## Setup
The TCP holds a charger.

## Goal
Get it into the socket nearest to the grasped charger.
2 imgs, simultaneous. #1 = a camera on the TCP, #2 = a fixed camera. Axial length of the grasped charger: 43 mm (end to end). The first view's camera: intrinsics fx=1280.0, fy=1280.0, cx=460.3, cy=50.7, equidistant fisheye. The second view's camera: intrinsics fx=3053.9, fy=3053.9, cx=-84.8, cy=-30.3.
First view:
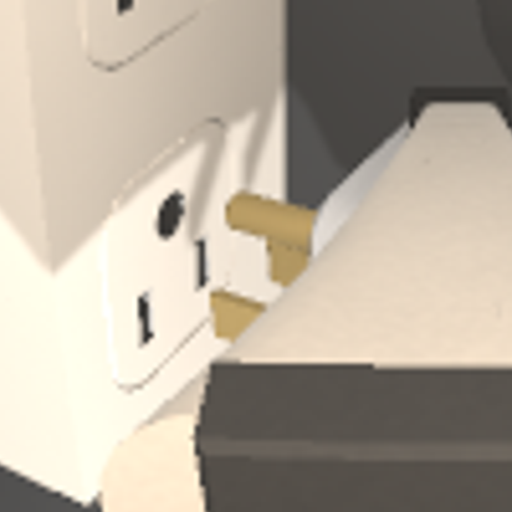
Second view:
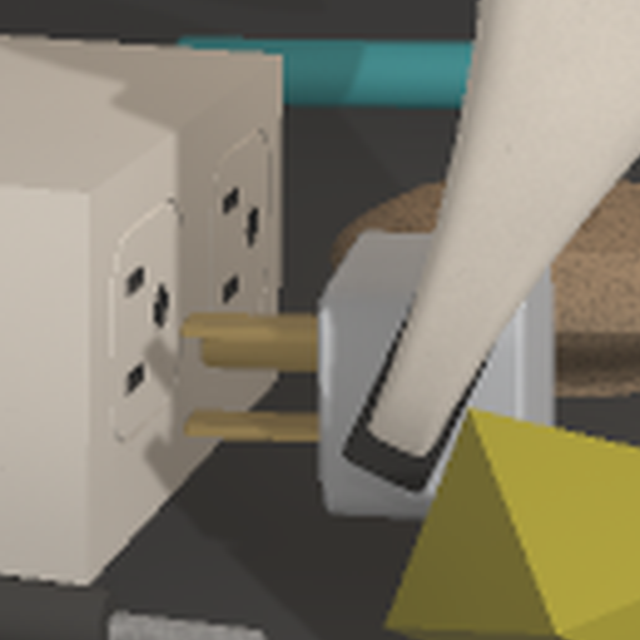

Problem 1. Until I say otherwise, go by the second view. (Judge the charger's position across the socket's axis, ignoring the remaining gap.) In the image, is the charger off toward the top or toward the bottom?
Bottom

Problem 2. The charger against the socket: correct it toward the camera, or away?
toward the camera

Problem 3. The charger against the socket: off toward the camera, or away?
away

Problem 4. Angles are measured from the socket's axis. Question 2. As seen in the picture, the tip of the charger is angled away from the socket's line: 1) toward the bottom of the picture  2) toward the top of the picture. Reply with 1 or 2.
1

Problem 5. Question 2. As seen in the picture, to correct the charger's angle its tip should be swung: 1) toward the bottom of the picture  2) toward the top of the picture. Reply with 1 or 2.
2

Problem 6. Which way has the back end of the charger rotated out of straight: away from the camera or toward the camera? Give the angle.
Away from the camera, 4°

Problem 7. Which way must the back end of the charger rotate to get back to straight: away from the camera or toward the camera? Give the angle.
Toward the camera, 4°

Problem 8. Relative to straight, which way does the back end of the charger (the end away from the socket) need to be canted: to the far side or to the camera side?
Camera side
